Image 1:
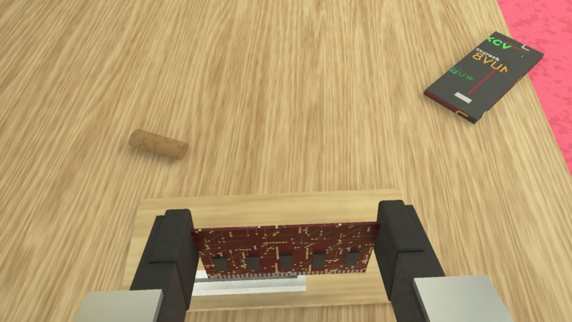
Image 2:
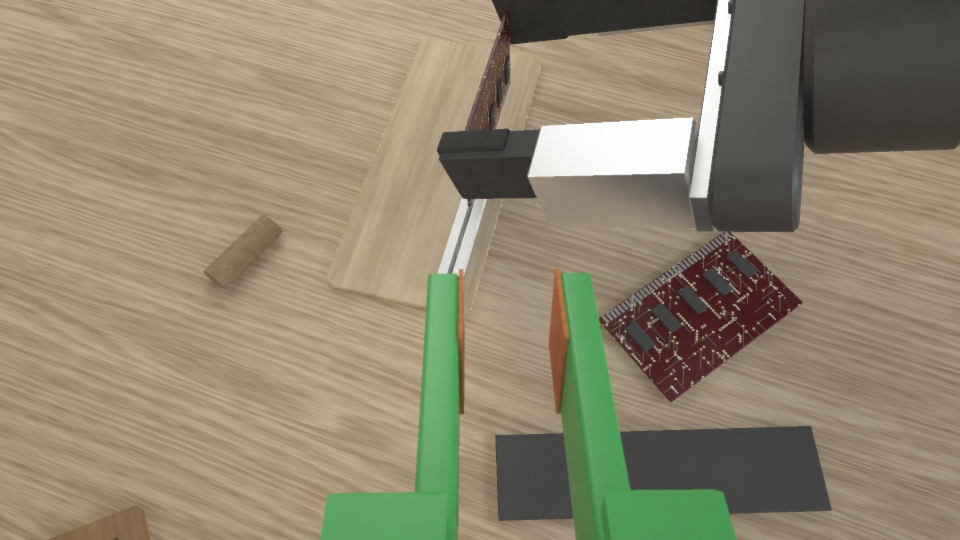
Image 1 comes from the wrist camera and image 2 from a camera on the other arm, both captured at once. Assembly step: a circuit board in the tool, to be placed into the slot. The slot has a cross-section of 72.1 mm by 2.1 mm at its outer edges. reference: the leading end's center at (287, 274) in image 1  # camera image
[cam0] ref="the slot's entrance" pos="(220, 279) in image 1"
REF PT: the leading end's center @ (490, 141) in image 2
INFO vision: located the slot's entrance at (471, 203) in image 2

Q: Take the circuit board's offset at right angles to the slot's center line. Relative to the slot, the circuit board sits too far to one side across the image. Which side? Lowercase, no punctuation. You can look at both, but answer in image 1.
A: right
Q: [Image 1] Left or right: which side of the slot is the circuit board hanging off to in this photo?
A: right
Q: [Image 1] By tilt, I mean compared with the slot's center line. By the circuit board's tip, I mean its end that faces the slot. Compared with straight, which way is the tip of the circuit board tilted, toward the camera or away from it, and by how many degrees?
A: Toward the camera, 2°
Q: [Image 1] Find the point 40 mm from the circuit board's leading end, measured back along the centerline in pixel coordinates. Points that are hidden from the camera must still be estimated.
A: (285, 230)
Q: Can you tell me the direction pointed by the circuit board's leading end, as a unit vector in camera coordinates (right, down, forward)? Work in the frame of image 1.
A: [0.01, 0.63, 0.77]
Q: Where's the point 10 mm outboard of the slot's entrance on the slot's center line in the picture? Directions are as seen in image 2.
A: (471, 189)
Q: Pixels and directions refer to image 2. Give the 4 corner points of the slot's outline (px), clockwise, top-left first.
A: (488, 139), (493, 140), (452, 273), (447, 272)
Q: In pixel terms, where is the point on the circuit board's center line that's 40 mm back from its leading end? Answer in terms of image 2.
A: (486, 76)
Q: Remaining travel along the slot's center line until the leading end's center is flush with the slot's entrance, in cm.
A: 0.39 cm
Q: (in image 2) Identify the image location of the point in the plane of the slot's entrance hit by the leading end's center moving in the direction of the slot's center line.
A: (490, 147)
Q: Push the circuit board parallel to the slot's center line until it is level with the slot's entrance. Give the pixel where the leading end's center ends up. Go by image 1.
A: (287, 277)
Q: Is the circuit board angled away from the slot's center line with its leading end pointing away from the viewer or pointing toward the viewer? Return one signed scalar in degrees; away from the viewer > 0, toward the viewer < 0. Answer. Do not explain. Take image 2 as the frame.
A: -1
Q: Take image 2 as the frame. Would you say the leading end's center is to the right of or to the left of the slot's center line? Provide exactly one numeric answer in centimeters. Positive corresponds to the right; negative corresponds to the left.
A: 0.85
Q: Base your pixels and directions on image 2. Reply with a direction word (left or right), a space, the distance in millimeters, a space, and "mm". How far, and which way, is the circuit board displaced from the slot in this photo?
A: right 8.5 mm
